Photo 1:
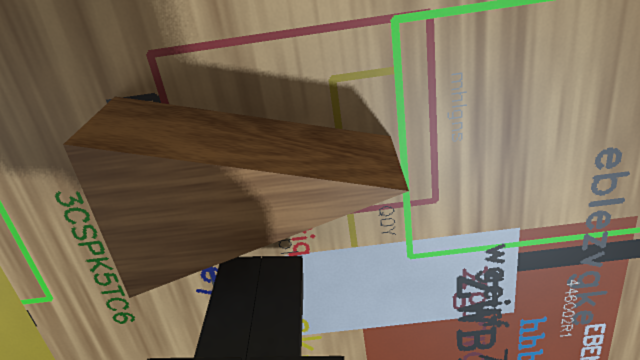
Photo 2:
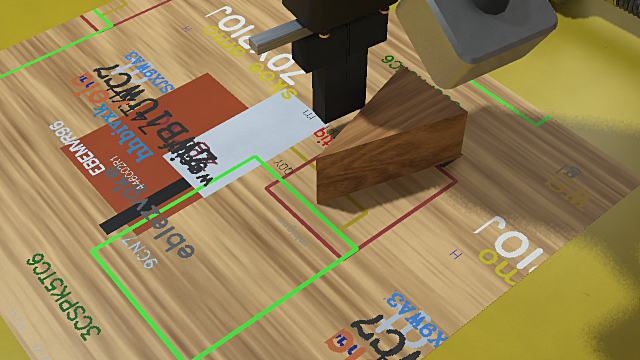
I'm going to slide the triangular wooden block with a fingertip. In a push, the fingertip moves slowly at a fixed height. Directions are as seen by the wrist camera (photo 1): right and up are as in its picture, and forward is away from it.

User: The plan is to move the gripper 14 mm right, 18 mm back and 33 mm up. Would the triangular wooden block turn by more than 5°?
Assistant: Yes.
